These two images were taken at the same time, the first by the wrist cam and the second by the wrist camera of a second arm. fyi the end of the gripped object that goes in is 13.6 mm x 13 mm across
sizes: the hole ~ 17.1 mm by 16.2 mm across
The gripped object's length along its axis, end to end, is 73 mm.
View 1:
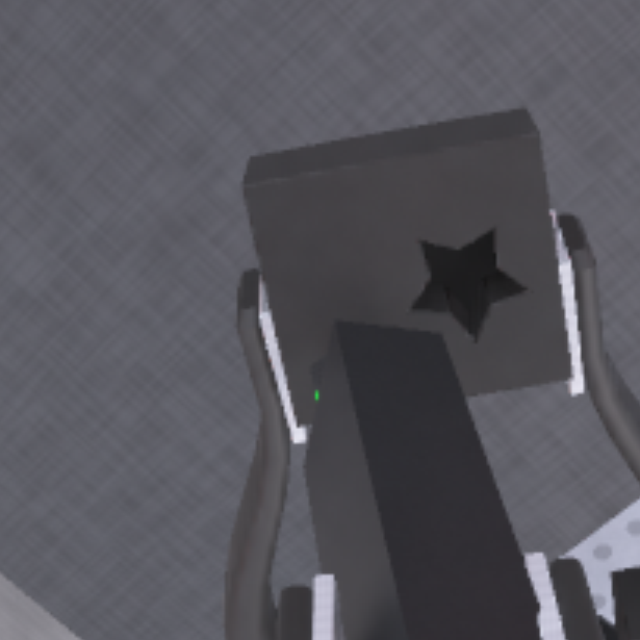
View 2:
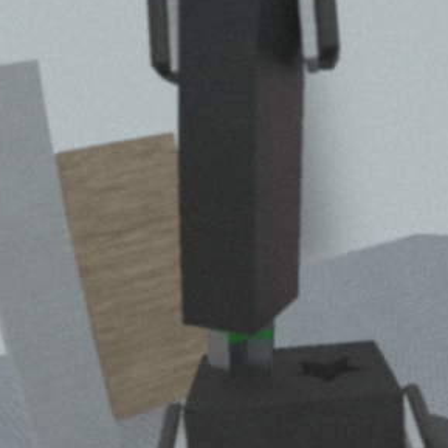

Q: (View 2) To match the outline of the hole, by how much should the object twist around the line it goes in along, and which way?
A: Anticlockwise, 22°.
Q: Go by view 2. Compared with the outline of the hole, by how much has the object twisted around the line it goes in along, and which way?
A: Clockwise, 22°.
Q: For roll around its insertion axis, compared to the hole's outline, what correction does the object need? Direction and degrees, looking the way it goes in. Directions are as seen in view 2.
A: Counterclockwise 22°
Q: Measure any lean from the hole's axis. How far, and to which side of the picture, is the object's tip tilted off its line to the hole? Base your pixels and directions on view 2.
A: 5° to the left
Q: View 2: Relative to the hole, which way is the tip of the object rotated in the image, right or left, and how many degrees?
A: Left, 5 degrees
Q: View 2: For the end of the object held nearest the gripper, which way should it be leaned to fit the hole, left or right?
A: left
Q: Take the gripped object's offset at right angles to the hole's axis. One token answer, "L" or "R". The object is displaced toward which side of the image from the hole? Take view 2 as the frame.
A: L
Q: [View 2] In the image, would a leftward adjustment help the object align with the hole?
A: No
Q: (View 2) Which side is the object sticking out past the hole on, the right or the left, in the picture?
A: left
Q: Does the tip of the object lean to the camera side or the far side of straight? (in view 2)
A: It leans to the far side, by 8°.
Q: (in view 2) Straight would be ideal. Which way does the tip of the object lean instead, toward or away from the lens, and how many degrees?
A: Away from the lens, 8°
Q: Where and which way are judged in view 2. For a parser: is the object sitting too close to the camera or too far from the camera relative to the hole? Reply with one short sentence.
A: It is too close to the camera.
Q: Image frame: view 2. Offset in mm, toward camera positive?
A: 6.5 mm
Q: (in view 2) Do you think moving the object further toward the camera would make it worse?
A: Yes
